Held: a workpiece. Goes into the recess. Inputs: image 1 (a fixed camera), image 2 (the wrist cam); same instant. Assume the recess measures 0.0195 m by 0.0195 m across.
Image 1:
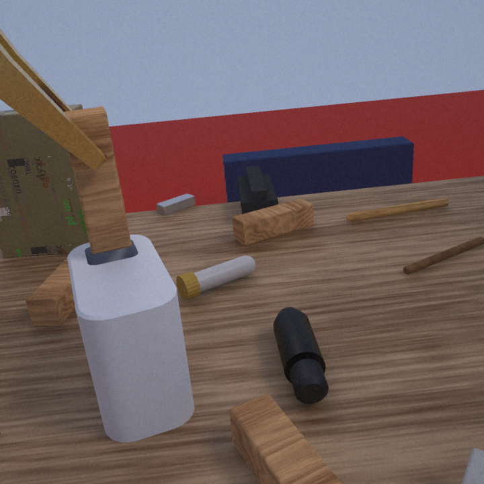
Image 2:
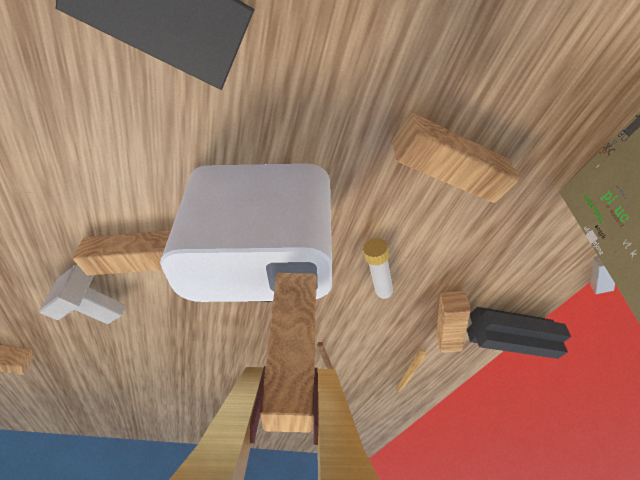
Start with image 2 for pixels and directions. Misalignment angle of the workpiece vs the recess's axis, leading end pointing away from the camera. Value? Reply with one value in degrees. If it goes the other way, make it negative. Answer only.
0
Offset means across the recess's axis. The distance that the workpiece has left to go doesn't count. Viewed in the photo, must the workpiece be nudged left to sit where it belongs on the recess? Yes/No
Yes
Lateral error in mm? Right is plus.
1.7 mm
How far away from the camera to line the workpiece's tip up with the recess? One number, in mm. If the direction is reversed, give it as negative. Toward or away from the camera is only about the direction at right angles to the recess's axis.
-0.5
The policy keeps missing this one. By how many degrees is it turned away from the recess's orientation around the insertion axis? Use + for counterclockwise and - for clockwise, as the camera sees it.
-4°
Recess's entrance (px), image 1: (111, 251)
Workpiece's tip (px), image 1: (110, 243)
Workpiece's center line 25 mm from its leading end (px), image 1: (98, 183)
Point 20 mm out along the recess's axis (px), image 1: (101, 204)
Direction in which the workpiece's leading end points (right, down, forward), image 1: [0.09, 0.90, 0.42]
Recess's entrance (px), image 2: (292, 278)
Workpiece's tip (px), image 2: (296, 284)
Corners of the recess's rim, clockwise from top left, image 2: (264, 262), (316, 261), (318, 292), (270, 292)
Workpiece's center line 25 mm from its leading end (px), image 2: (292, 343)
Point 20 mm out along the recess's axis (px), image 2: (289, 322)
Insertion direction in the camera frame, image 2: [0.00, -0.74, 0.68]
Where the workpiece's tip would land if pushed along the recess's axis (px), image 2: (296, 278)
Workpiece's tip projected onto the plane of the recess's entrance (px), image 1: (112, 249)
